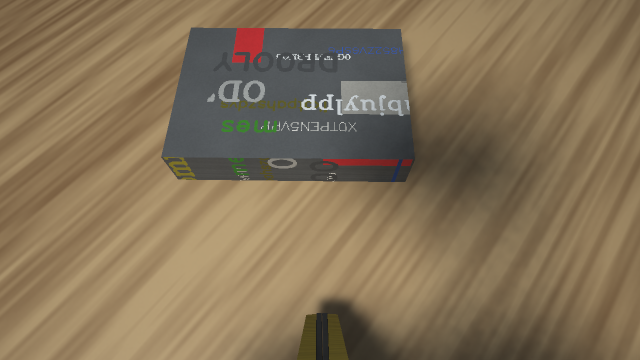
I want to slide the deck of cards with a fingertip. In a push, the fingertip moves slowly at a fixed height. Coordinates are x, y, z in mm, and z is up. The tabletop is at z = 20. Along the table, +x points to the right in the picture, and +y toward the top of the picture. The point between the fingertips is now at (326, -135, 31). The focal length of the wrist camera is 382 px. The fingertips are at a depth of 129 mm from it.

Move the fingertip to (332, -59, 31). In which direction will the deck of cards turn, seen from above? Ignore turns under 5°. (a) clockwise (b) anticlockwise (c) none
b

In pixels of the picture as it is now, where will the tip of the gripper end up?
(334, 133)

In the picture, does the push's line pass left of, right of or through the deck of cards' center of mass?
Right of it

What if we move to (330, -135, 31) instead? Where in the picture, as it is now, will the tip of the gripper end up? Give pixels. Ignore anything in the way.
(333, 321)

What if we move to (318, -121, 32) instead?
(298, 279)
